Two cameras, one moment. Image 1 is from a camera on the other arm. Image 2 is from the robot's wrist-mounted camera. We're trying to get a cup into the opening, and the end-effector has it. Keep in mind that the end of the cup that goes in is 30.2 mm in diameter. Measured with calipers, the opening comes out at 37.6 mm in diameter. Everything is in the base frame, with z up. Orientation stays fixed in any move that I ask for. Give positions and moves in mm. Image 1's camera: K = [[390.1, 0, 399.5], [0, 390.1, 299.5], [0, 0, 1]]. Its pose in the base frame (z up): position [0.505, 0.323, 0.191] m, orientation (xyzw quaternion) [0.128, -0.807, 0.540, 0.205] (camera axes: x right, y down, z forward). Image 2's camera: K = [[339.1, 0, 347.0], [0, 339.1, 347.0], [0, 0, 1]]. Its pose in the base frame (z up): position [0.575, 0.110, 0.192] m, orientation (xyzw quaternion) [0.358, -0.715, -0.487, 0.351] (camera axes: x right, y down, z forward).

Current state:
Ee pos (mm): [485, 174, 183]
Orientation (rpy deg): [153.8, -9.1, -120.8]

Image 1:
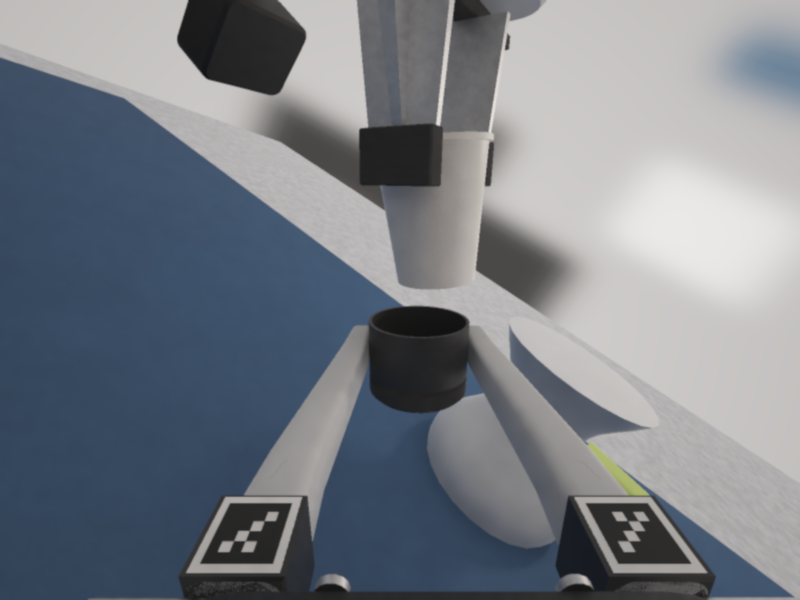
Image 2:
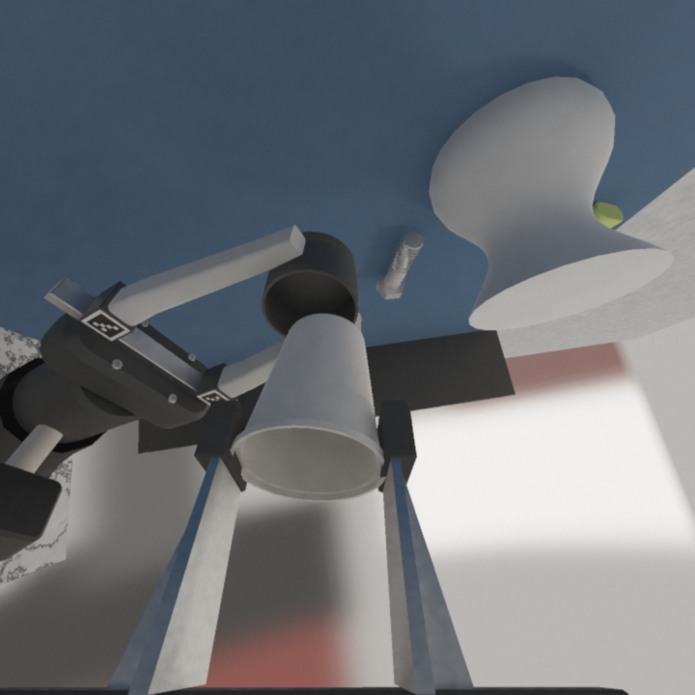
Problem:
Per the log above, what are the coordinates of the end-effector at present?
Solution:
[485, 174, 183]
